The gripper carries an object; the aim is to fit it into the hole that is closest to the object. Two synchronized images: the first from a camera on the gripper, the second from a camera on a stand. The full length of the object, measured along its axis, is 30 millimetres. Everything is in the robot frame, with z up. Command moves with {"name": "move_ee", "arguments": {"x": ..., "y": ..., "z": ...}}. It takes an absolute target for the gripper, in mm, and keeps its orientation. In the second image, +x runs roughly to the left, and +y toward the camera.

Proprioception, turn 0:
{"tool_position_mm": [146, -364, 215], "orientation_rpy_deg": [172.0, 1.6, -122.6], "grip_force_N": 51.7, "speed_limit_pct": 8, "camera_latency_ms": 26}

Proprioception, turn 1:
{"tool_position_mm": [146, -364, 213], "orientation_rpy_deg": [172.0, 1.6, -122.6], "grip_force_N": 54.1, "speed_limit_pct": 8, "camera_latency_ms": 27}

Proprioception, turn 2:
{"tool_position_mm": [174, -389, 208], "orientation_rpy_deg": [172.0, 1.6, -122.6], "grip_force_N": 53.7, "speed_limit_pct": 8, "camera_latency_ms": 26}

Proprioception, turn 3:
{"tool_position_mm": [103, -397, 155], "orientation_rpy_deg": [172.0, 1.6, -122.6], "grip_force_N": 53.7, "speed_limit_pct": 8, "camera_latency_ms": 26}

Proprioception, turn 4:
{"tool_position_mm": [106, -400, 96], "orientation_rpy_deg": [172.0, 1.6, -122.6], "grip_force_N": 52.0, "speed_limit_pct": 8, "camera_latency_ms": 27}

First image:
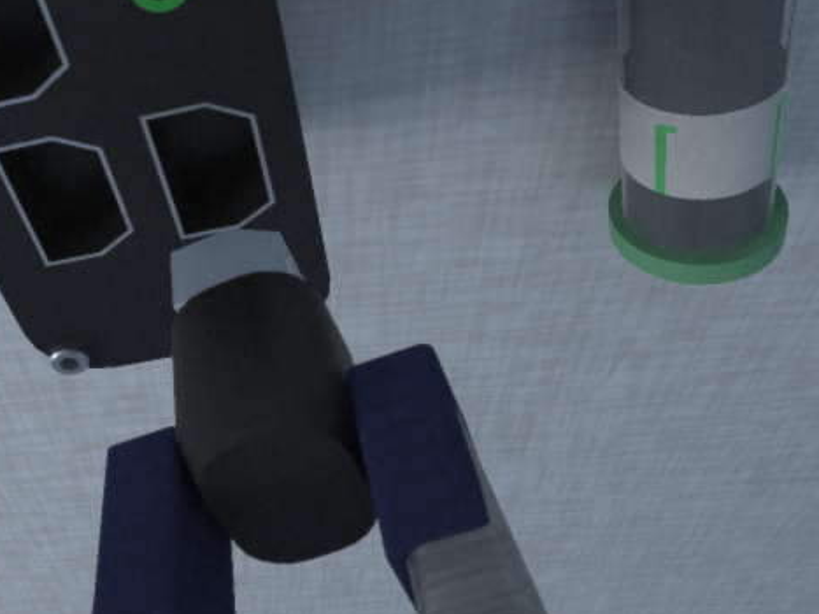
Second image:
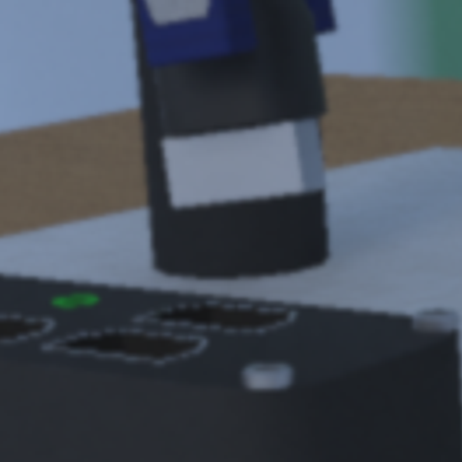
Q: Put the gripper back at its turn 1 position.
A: {"name": "move_ee", "arguments": {"x": 146, "y": -364, "z": 213}}
